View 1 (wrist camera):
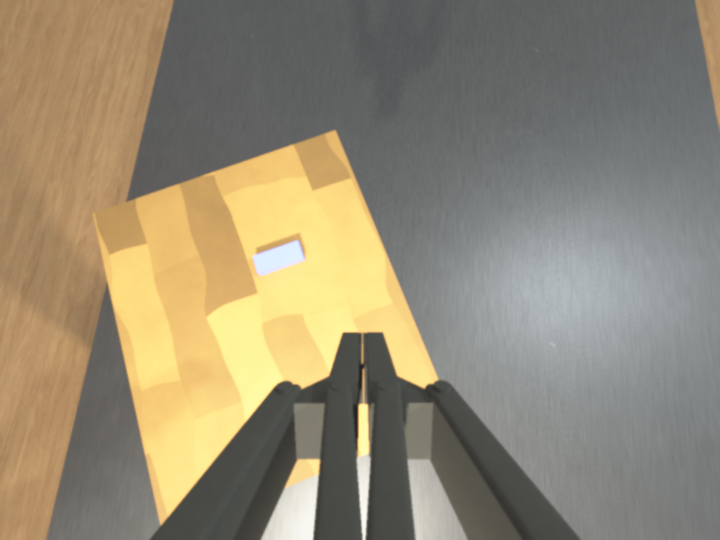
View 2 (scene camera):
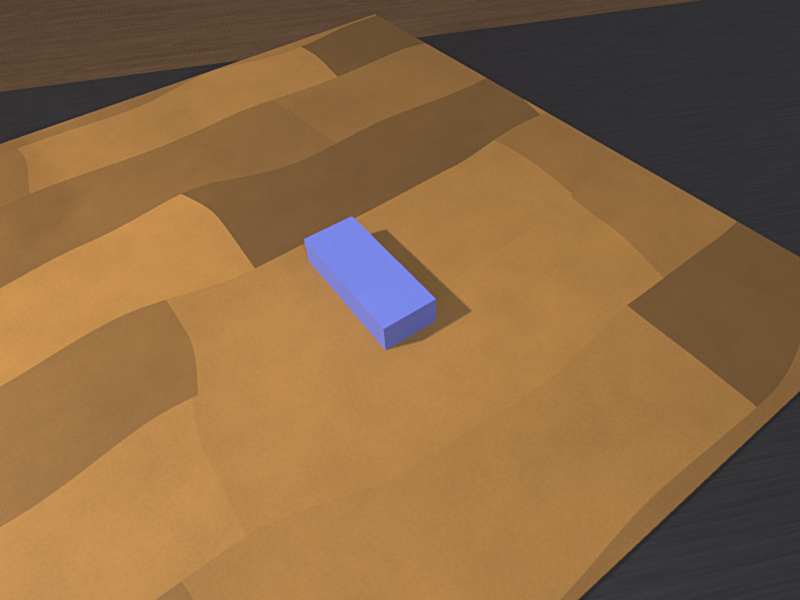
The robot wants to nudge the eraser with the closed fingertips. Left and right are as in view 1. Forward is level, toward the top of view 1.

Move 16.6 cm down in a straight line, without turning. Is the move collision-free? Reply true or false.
true
